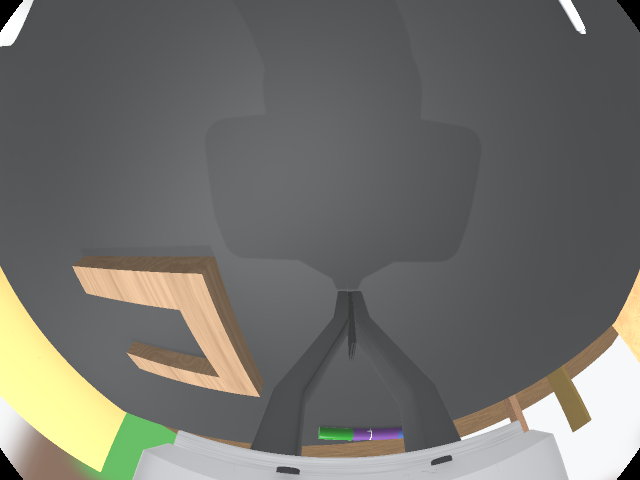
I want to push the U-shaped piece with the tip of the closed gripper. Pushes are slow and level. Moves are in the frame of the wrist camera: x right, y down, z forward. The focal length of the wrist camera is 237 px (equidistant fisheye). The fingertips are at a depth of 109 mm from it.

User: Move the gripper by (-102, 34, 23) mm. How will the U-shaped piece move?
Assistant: It slides along with almost no turn.

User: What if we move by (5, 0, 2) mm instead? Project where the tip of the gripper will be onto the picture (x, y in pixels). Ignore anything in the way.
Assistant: (359, 299)

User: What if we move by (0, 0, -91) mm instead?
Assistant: (429, 470)

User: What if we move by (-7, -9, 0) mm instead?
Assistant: (335, 282)

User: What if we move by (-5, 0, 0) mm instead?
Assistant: (338, 301)

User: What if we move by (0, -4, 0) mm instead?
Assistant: (349, 293)
